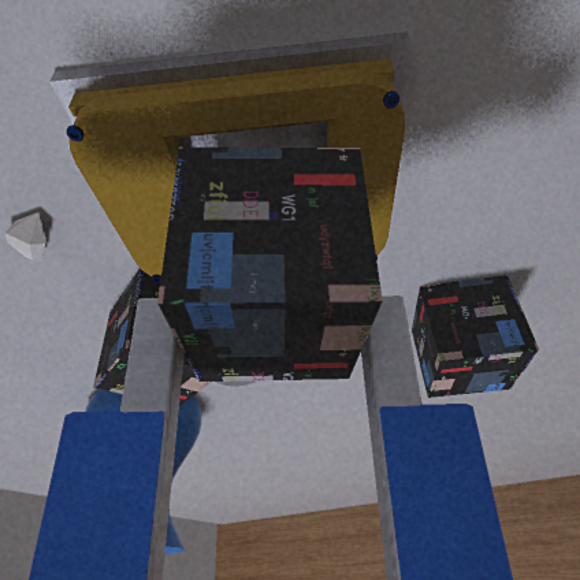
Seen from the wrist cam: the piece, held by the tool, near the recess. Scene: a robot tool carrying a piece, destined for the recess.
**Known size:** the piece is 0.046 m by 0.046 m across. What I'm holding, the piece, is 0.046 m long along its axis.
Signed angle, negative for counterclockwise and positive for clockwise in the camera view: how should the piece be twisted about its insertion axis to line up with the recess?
-6°

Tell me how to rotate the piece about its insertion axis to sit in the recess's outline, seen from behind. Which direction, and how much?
Counterclockwise, 6 degrees

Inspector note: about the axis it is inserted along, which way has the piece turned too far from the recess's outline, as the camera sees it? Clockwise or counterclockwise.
clockwise

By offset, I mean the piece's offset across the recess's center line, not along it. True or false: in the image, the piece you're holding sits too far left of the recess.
False

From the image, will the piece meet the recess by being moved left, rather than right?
Yes

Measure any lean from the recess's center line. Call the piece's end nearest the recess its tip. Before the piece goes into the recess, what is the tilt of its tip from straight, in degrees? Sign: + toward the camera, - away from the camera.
+6°

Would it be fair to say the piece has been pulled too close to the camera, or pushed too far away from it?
pulled
